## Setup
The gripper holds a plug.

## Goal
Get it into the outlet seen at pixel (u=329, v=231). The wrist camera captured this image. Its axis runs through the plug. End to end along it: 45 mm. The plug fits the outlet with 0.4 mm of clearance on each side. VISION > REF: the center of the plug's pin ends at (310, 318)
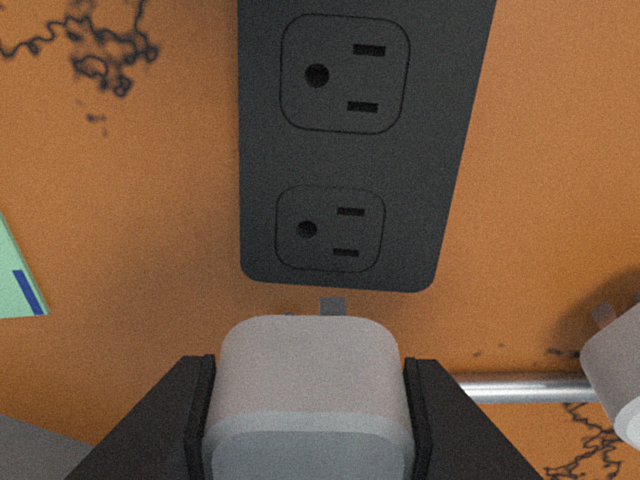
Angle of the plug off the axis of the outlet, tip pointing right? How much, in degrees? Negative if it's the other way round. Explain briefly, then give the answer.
Tip at (310, 318)
30 mm back along its center line: (309, 414)
If it were straight, that would be at (304, 414)
The difference has a component of 4.2 px right
At about 4.92 px/mm, that's 4.2 / 4.92 = 0.9 mm
Its rear end leans asin(0.9 / 30) = 2° that way, so its tip points left
Final answer: -2
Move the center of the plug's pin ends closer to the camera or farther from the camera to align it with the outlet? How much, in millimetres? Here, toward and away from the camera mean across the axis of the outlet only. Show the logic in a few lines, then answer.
Tip at (310, 318), outlet at (329, 231)
Gap along the axis ≈ 19.1 mm
Pushed straight in, it lands at (313, 273)
Its miss has a component of 43.0 px farther from the camera
Scale that way ≈ 3.08 px/mm
Offset = 43.0 / 3.08 = 14.0 mm
Final answer: 14.0 mm closer
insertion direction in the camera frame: [0.03, -0.54, 0.84]
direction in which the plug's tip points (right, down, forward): [0.00, -0.54, 0.84]
